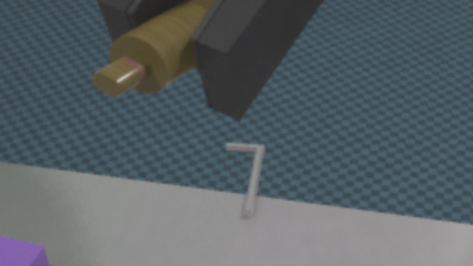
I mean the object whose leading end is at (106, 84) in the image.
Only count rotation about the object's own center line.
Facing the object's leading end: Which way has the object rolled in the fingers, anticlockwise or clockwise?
clockwise
